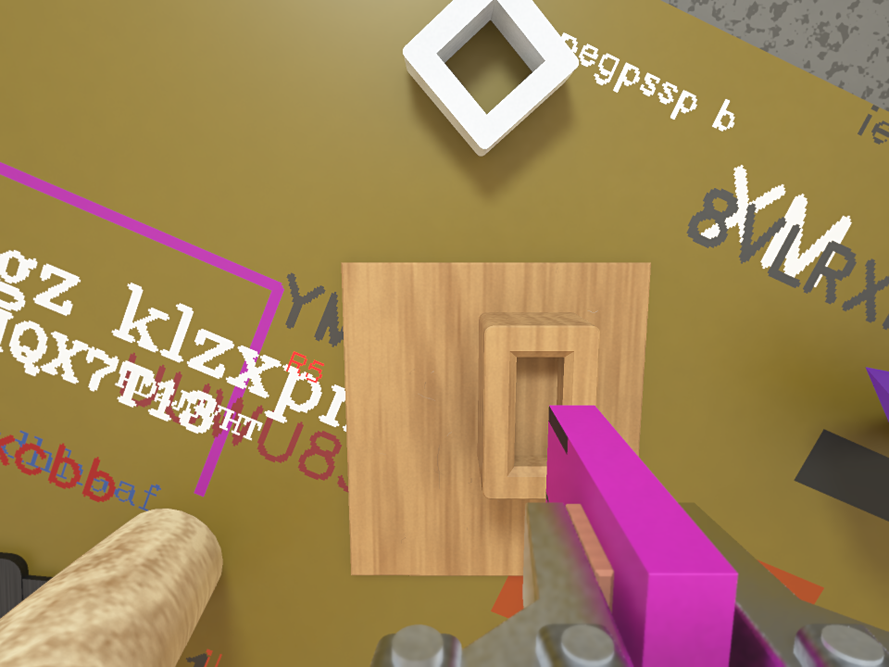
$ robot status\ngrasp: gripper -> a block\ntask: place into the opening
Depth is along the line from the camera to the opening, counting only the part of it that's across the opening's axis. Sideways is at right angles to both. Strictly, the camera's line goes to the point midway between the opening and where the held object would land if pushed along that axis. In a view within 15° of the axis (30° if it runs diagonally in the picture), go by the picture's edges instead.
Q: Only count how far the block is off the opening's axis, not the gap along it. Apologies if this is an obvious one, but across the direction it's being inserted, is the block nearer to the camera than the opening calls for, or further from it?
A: nearer
